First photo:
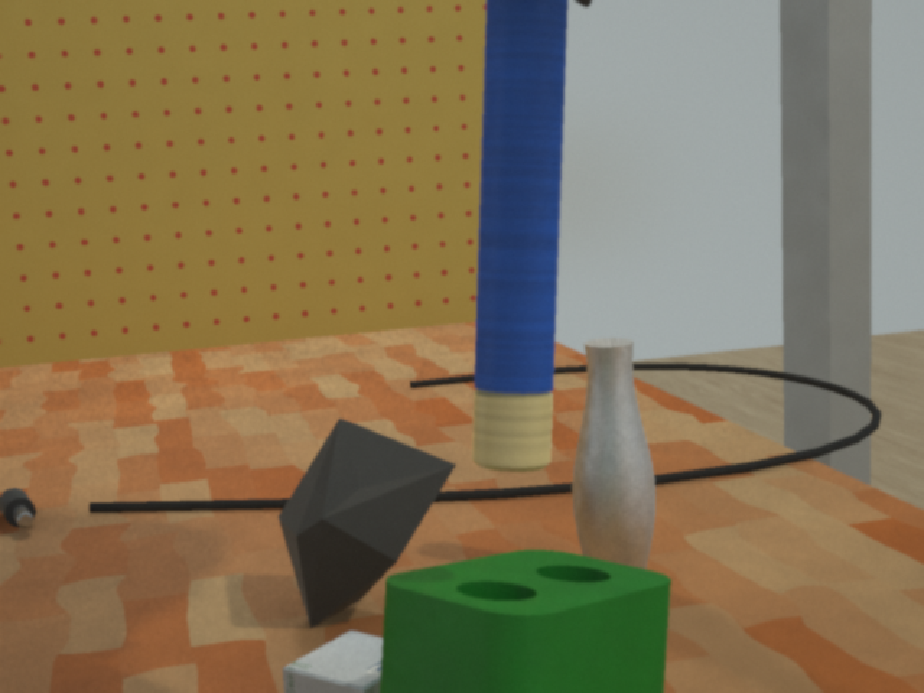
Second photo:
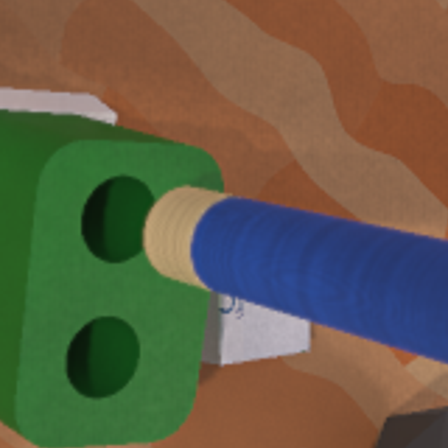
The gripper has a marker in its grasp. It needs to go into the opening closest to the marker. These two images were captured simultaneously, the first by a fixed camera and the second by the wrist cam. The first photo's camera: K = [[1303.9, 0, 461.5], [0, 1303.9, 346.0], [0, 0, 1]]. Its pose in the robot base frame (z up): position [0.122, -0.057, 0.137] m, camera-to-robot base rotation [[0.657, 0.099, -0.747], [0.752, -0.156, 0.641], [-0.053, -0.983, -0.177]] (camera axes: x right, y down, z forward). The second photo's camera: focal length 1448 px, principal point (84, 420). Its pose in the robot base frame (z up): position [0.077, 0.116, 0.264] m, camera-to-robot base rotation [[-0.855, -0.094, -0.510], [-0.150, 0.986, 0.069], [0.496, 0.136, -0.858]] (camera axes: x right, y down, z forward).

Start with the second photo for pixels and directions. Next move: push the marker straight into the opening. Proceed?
No. Swing the marker's back end 3° down in the image, pivoting on its leading end. Shift the marker 1.5 mm down in the image and 4.2 mm away from the camera. Then push it straight in.
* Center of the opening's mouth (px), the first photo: (496, 590)
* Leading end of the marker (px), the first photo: (510, 465)
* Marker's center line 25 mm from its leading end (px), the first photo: (515, 329)
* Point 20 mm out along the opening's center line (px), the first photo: (502, 485)
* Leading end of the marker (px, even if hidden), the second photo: (180, 232)
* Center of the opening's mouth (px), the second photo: (119, 219)
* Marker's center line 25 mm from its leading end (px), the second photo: (274, 256)
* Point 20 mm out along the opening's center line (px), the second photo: (182, 243)
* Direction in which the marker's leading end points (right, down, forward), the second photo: [-0.48, -0.25, 0.84]
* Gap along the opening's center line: 24.4 mm
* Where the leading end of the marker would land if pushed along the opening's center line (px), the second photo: (103, 204)
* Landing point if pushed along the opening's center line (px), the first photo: (502, 596)

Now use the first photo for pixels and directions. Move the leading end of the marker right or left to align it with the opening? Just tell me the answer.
Left

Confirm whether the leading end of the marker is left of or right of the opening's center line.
Right

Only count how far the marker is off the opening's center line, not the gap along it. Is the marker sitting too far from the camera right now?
No

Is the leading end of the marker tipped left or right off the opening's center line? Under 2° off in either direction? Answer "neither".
neither
